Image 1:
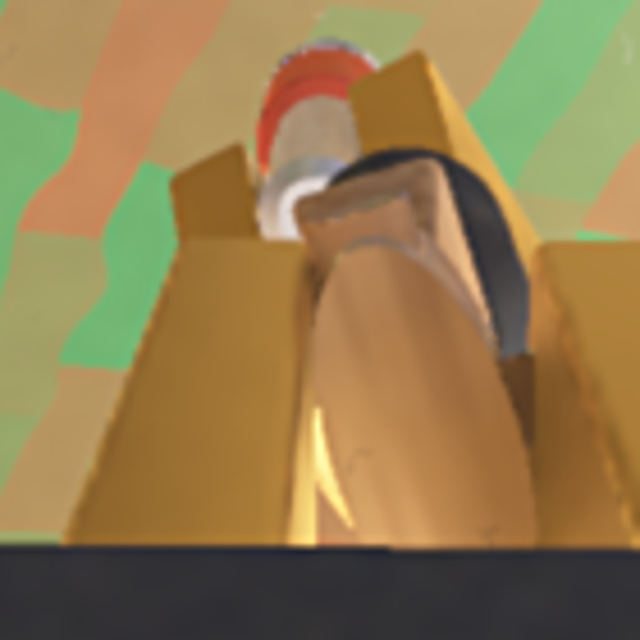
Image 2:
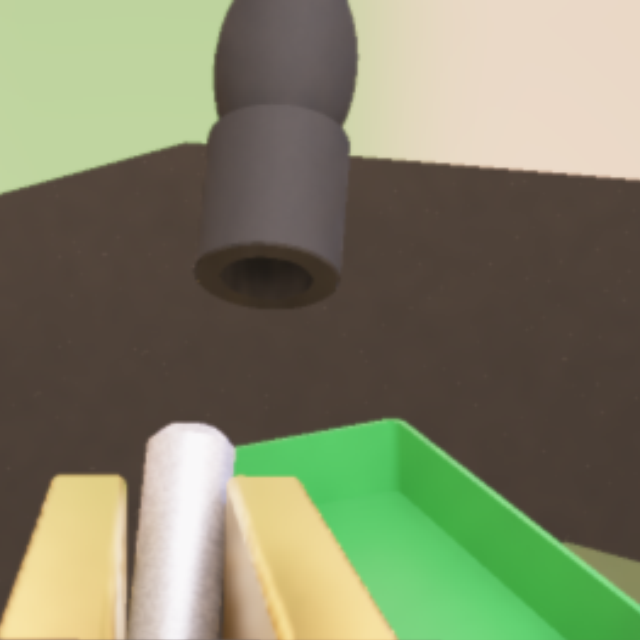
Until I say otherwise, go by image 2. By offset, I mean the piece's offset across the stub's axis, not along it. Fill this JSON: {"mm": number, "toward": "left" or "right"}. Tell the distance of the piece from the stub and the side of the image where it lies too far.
{"mm": 7, "toward": "right"}
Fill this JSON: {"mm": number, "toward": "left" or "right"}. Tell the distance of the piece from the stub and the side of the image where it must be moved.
{"mm": 7, "toward": "left"}
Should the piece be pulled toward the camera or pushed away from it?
pushed
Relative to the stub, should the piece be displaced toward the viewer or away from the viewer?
Away from the viewer
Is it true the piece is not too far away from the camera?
Yes
